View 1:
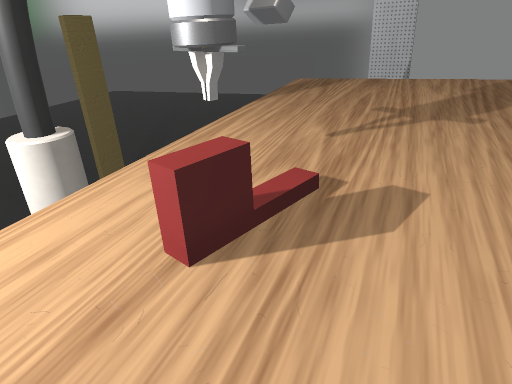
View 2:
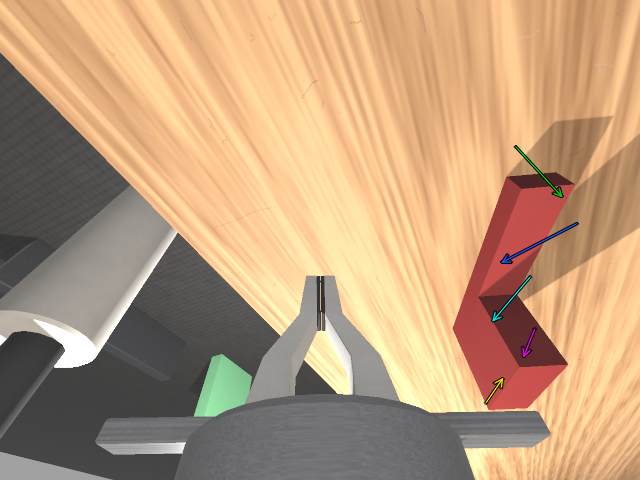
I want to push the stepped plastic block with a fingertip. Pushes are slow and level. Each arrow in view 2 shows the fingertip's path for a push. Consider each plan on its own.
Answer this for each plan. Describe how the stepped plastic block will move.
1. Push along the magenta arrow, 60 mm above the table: It slides along with almost no turn.
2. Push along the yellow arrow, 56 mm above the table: It slides along with almost no turn.
